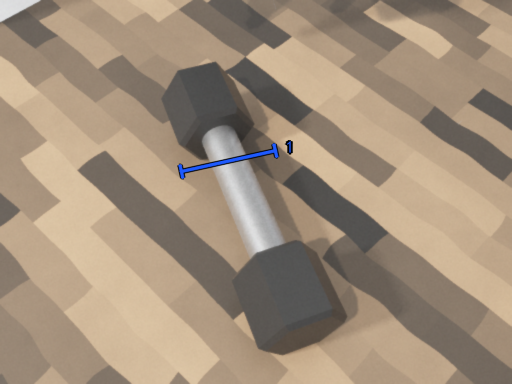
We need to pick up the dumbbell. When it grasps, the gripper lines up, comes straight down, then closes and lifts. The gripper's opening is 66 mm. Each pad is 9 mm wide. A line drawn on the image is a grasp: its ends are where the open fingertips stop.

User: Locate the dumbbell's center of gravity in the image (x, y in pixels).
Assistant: (244, 195)

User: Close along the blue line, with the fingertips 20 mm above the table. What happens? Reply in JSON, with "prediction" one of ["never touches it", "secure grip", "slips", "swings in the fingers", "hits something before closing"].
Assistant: {"prediction": "swings in the fingers"}
